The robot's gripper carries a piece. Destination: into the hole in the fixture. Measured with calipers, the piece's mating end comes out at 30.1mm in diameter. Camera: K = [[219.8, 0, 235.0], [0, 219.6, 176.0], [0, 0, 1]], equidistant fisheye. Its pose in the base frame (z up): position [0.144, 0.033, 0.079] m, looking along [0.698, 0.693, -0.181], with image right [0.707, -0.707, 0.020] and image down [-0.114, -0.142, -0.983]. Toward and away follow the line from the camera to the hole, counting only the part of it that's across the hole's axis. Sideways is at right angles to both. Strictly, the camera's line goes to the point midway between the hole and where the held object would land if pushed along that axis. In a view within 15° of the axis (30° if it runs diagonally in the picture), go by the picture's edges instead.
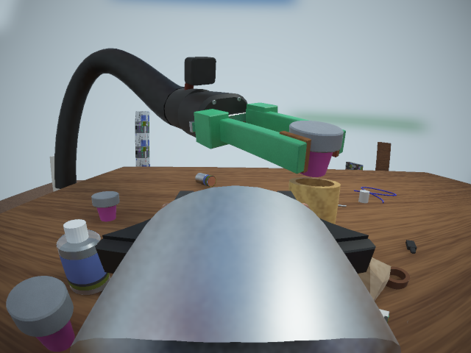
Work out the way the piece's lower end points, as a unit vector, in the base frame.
[0.24, 0.18, -0.96]
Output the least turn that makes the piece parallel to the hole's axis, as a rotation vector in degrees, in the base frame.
[-10, 14, 0]
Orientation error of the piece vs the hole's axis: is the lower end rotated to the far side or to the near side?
Far side
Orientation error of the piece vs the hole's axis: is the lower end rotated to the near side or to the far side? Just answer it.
Far side
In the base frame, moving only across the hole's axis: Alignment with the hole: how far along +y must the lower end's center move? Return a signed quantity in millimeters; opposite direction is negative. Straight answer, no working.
-8.0
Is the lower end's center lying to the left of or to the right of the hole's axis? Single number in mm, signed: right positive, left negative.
-3.5
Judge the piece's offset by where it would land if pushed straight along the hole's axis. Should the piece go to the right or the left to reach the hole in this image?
The right
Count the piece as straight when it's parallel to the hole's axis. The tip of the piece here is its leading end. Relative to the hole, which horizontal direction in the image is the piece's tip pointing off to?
Left
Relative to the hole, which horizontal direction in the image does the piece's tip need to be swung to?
Right
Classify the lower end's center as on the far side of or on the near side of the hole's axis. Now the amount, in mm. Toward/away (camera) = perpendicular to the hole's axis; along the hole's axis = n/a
Unclear from this view: somewhere between 4.0 mm to the far side and 22.0 mm to the far side. I'd look again from closer, or from another side.
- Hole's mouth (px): (314, 182)
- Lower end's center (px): (311, 170)
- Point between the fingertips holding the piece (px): (325, 149)
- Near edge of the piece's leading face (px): (310, 176)
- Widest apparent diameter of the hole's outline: 39 px
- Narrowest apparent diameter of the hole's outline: 8 px
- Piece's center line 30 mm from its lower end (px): (315, 135)
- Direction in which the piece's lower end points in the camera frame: [0.02, 0.89, 0.46]
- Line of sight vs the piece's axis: 65°
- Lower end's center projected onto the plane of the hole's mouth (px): (310, 179)
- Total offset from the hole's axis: 12.3 mm
